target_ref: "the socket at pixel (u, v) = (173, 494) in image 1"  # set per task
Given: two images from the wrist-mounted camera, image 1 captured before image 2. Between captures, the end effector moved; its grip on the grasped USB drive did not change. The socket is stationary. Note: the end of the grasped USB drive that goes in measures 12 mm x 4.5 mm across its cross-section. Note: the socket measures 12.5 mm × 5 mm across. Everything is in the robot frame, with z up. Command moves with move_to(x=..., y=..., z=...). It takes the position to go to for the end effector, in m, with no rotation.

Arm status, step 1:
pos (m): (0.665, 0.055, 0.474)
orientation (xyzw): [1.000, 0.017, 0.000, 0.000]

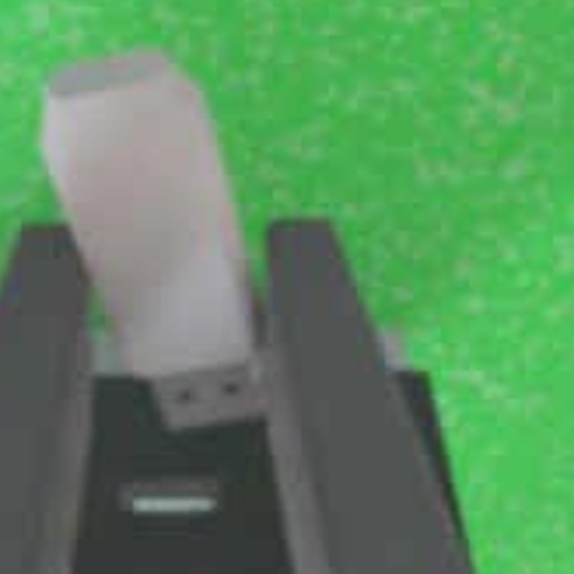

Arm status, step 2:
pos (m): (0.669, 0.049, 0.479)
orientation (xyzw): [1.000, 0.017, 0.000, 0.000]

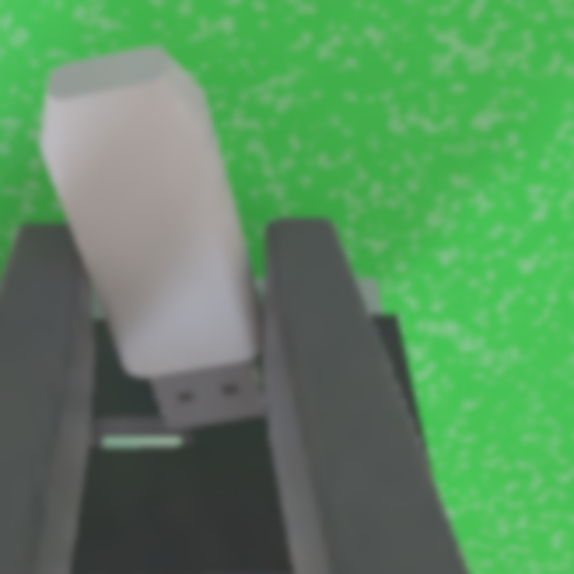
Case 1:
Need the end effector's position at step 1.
(0.665, 0.055, 0.474)

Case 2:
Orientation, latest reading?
[1.000, 0.017, 0.000, 0.000]

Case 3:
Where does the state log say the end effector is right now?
(0.669, 0.049, 0.479)
